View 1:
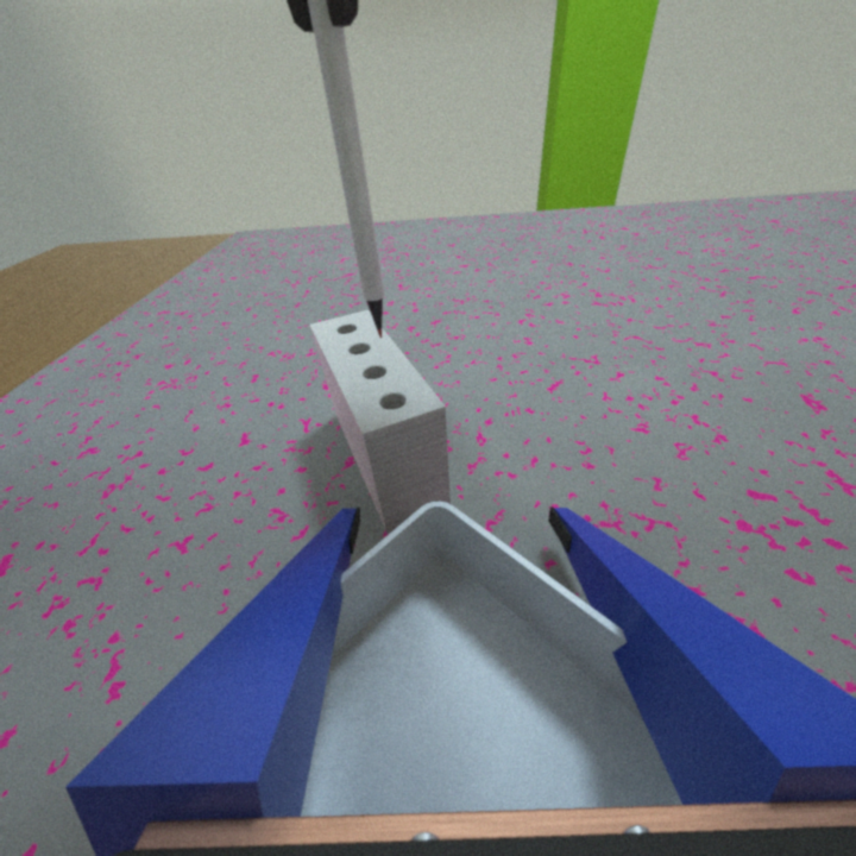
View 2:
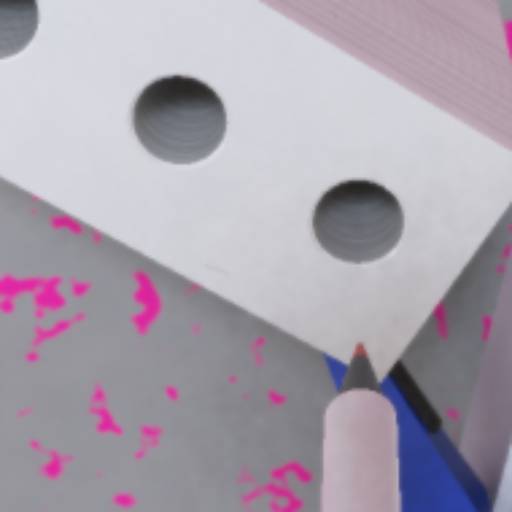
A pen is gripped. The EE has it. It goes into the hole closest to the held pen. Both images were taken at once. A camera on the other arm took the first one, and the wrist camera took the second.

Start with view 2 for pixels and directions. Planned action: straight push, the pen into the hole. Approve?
Yes. It's lined up and straight, so guide it straight in.
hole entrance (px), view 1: [392, 400]
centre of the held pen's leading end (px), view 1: [380, 338]
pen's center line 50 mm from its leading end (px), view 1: [354, 181]
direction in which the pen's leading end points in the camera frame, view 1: [0.07, 0.75, 0.66]
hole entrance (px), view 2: [358, 223]
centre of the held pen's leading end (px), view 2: [360, 345]
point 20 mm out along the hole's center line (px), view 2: [359, 296]
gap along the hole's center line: 30.0 mm
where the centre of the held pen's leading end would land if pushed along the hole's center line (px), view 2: [359, 230]
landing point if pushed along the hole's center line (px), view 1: [391, 401]
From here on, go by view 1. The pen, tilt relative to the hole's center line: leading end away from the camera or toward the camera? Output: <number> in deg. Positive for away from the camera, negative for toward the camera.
0
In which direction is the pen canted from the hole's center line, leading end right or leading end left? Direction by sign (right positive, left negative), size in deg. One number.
0
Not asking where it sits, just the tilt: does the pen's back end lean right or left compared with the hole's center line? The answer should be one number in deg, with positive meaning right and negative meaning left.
0
